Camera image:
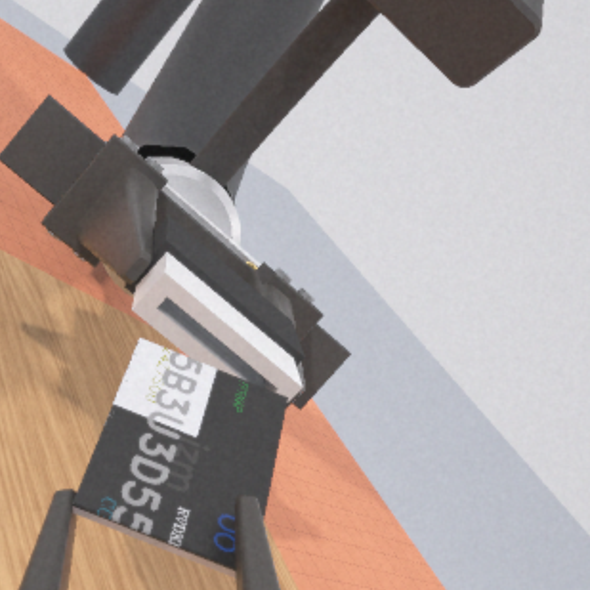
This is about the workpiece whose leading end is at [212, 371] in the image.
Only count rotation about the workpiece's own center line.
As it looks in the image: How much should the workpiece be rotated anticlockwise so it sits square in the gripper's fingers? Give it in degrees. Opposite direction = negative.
17
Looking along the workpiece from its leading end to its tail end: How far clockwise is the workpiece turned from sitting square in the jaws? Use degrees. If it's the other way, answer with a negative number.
-17
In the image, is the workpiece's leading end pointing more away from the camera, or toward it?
away
